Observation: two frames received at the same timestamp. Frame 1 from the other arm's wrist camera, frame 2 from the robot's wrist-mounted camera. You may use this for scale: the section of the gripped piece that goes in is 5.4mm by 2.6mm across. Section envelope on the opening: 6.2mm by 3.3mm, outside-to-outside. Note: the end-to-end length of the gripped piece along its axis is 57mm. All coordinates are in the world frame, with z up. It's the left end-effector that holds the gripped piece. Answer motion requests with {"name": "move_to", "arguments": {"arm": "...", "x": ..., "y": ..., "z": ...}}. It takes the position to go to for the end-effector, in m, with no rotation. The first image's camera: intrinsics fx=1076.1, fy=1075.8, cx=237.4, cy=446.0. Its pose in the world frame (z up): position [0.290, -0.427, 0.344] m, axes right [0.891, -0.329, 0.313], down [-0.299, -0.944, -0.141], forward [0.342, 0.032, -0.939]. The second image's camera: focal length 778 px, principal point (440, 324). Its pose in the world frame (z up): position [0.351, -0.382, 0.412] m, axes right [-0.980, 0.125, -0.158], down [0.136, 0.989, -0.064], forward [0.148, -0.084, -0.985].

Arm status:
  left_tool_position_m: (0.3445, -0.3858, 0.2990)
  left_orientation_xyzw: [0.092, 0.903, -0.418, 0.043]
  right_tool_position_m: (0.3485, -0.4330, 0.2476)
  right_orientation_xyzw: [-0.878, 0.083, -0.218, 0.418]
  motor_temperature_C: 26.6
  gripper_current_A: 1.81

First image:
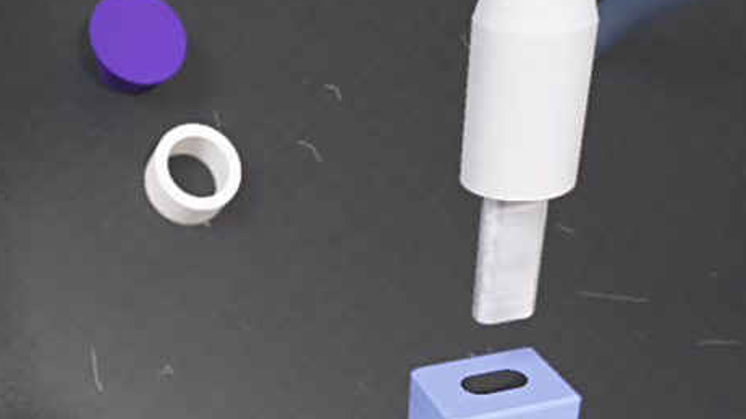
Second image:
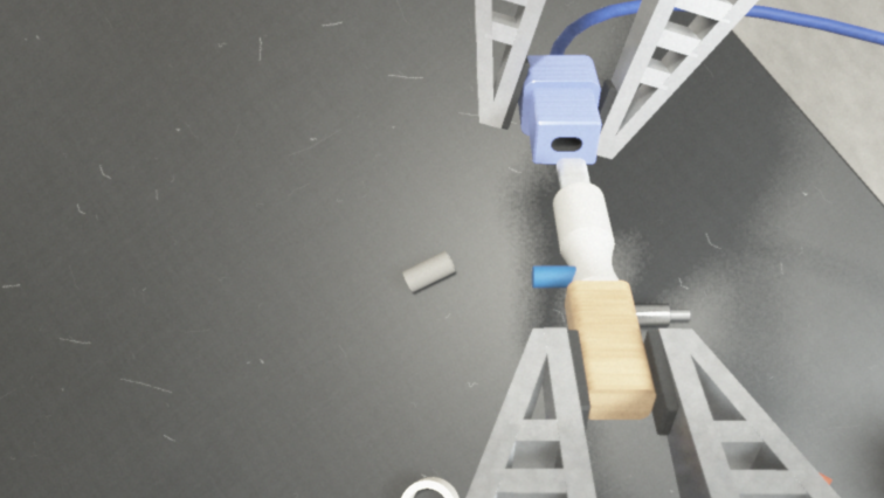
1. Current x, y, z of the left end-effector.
(0.3445, -0.3858, 0.2990)
